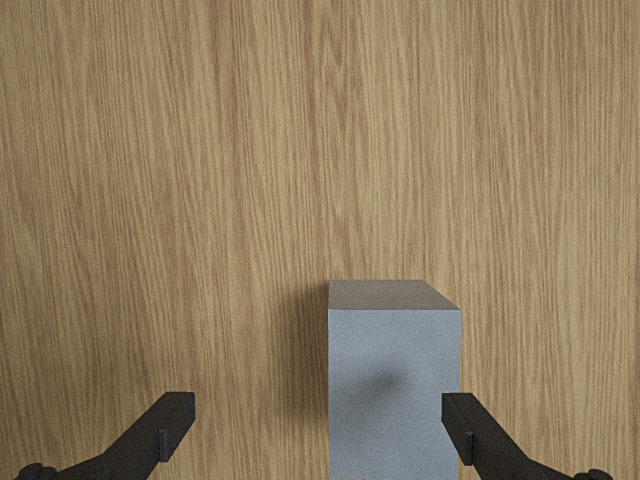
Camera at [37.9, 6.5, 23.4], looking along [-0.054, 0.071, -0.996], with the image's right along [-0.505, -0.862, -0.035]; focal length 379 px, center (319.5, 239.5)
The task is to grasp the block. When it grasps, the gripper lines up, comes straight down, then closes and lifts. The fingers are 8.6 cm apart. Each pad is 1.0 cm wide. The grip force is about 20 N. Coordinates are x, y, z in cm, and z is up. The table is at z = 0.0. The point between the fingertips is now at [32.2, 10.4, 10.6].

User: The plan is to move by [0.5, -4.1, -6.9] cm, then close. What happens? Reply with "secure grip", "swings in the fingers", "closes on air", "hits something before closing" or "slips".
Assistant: secure grip
